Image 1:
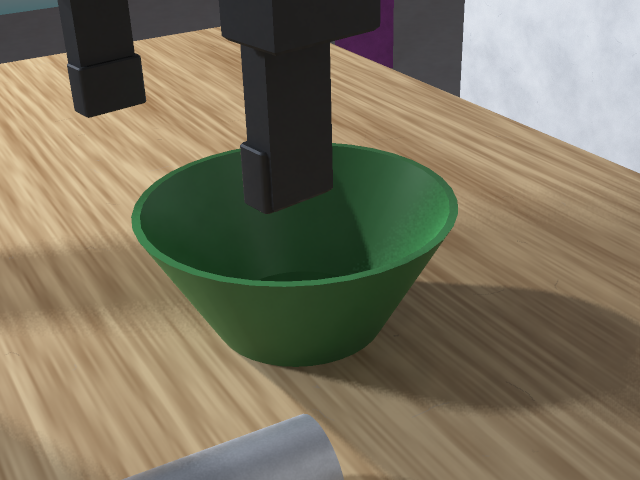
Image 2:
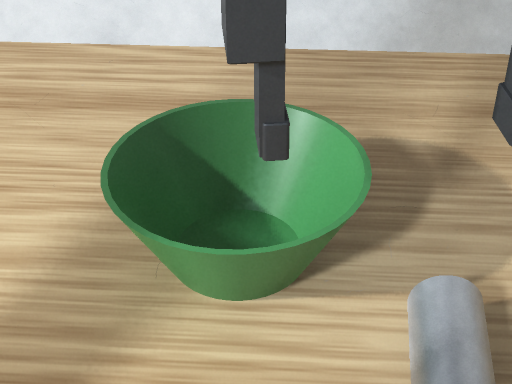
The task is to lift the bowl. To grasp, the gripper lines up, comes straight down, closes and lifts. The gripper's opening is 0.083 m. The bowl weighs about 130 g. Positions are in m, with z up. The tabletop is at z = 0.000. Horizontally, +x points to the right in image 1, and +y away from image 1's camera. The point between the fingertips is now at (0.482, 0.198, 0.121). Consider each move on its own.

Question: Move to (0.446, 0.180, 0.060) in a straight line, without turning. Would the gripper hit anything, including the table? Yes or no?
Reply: No

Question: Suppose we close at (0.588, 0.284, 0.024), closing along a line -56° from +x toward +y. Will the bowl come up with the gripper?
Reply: No.

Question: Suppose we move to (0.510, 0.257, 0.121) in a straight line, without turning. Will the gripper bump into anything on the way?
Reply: No.
